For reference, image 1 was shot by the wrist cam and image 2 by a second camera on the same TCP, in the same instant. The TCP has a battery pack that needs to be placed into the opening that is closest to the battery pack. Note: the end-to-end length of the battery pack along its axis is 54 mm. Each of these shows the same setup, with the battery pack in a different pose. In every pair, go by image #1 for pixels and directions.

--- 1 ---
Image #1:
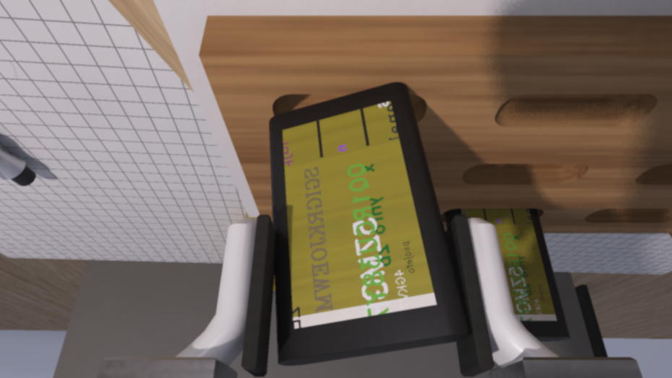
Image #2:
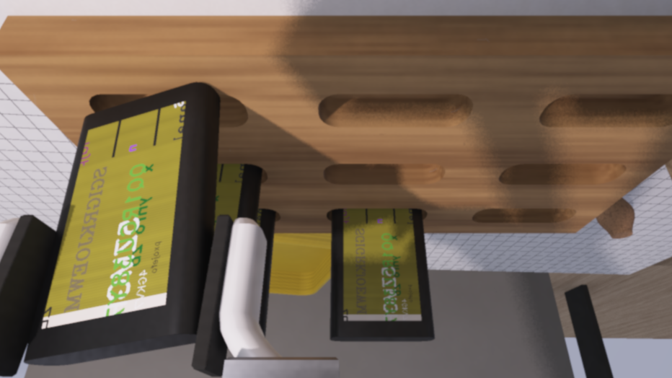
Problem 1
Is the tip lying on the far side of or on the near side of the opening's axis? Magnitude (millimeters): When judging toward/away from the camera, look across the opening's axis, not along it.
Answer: near side, 3.0 mm

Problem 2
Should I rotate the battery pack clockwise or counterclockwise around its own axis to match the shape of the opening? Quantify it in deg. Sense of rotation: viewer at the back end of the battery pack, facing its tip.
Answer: clockwise, 16 deg

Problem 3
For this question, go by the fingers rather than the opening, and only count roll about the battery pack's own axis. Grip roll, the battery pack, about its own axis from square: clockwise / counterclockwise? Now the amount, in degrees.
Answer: counterclockwise, 16 deg

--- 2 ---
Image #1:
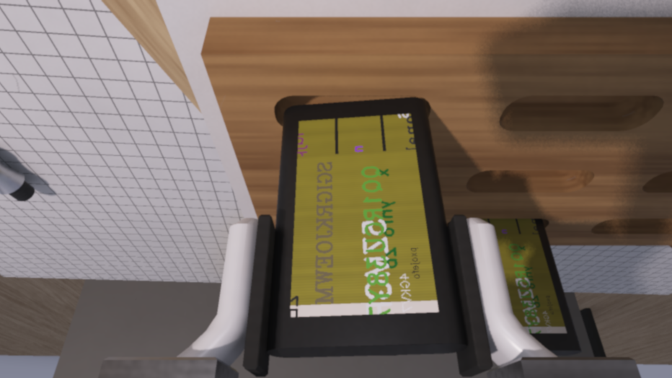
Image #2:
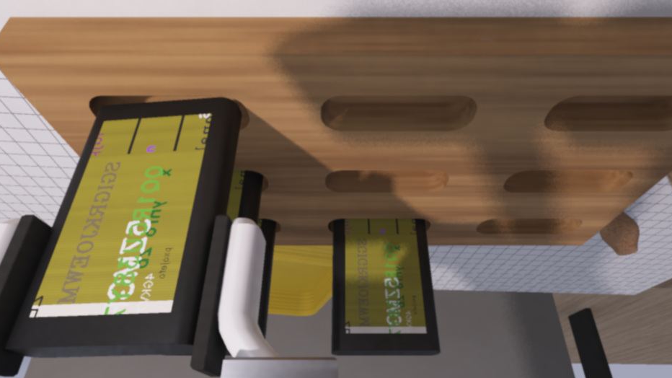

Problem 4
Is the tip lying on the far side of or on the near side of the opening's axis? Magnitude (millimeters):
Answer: near side, 0.9 mm

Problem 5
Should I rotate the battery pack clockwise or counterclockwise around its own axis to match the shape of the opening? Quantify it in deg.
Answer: clockwise, 5 deg

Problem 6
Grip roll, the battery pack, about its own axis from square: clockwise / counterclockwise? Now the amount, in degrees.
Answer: counterclockwise, 5 deg

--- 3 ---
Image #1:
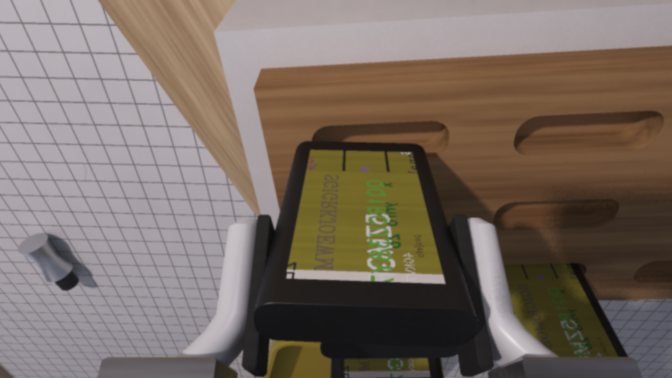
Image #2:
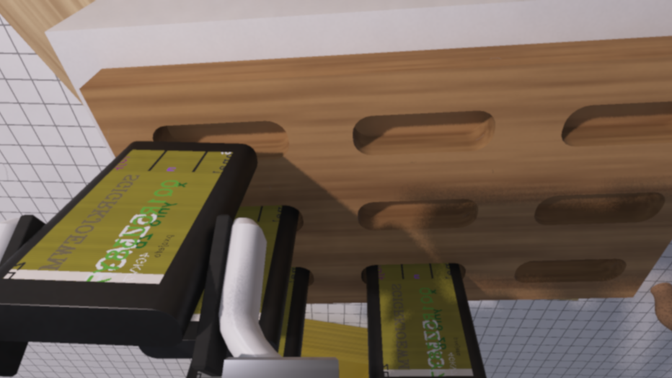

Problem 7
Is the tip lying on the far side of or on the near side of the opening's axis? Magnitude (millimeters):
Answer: near side, 0.8 mm

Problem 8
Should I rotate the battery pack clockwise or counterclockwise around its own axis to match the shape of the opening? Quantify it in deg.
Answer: counterclockwise, 4 deg

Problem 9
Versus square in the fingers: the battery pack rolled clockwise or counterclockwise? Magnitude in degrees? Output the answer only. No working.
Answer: 0 deg
